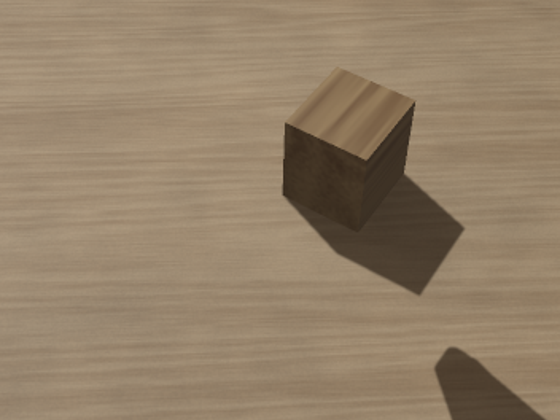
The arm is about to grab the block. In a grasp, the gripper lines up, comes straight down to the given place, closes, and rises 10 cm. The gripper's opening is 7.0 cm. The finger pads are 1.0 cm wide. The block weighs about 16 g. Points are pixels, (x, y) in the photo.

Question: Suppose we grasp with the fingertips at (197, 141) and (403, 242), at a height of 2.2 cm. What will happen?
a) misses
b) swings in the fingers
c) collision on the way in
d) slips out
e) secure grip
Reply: a
